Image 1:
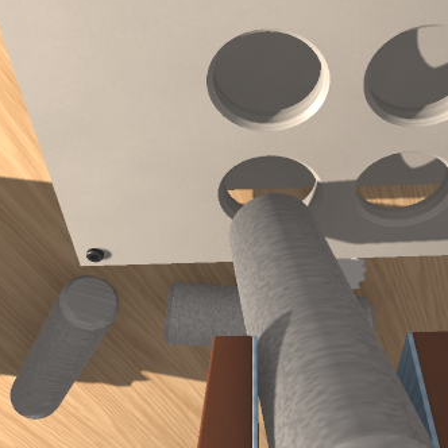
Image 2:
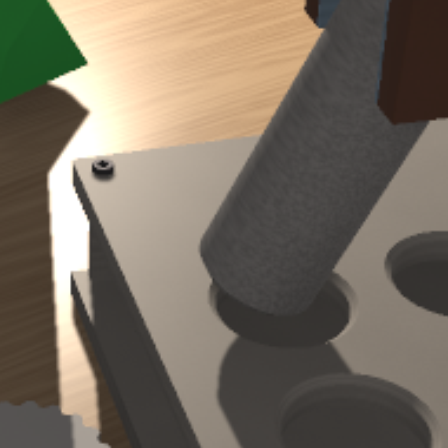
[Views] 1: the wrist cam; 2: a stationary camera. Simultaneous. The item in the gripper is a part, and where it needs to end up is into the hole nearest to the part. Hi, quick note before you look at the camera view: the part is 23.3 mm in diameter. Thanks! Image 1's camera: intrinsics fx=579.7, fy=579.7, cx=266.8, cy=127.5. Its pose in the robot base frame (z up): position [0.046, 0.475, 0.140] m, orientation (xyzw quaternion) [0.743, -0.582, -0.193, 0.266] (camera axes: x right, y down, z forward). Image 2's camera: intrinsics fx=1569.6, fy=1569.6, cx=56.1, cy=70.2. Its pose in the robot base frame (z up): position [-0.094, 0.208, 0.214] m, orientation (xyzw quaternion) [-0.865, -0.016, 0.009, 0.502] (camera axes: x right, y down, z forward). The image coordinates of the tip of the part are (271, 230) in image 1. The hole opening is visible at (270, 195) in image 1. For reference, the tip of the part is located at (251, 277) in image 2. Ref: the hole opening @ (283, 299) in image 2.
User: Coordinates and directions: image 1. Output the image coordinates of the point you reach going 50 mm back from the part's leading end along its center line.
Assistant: (315, 356)
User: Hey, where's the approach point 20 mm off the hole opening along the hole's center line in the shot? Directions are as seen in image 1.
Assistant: (272, 254)
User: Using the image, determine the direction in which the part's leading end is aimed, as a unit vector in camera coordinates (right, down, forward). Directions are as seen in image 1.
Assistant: [-0.15, -0.29, 0.94]
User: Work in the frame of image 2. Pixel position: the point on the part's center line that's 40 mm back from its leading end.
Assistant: (353, 112)
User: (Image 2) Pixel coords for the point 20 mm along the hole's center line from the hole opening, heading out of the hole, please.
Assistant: (290, 212)
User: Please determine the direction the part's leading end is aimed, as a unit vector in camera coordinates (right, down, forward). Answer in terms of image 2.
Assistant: [-0.38, 0.78, 0.51]
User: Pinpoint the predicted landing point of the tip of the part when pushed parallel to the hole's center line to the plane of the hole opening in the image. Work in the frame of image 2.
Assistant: (249, 305)
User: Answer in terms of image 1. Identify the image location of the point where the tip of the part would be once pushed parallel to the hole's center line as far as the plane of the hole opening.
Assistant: (271, 212)
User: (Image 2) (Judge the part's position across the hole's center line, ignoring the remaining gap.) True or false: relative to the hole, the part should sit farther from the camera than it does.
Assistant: True
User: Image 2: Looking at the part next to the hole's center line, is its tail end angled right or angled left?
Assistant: Right
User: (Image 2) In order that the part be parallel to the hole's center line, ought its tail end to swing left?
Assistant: Yes
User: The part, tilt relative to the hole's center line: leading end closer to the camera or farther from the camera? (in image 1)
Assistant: Farther
